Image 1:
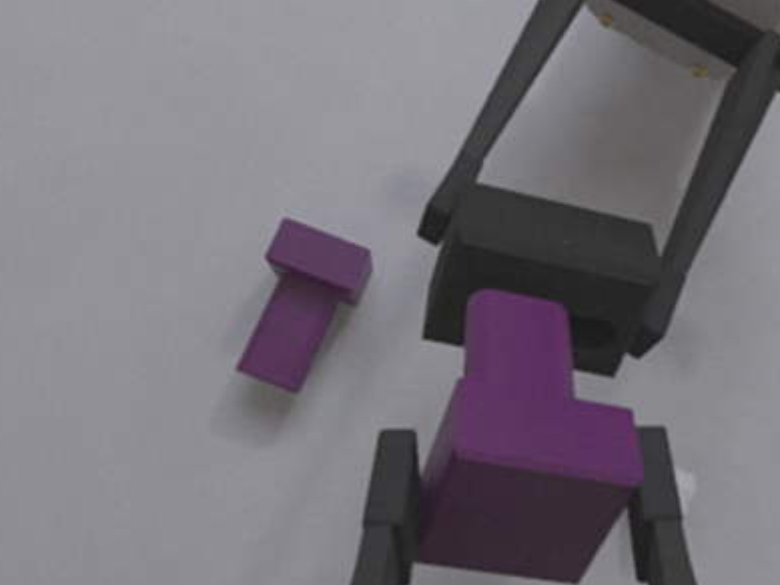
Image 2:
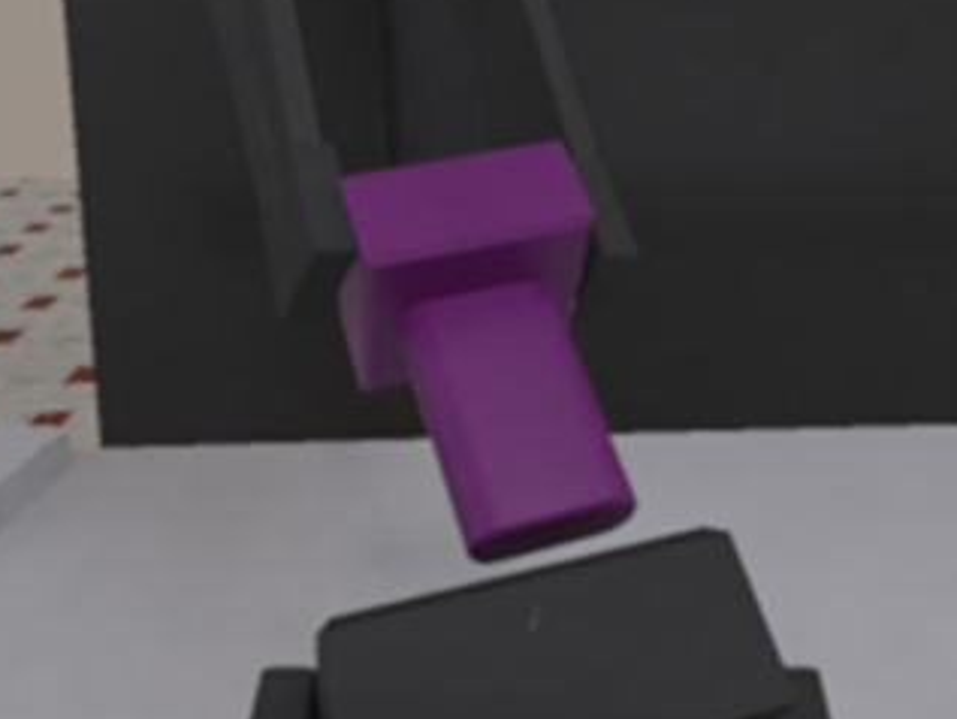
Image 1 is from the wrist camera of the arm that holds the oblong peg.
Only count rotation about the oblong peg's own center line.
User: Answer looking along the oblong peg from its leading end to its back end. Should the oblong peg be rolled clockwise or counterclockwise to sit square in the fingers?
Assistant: clockwise
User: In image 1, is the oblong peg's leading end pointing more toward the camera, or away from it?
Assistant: away
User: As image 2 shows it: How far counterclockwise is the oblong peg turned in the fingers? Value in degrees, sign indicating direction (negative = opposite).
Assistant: +17.1
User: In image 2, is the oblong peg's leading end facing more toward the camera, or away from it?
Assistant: toward
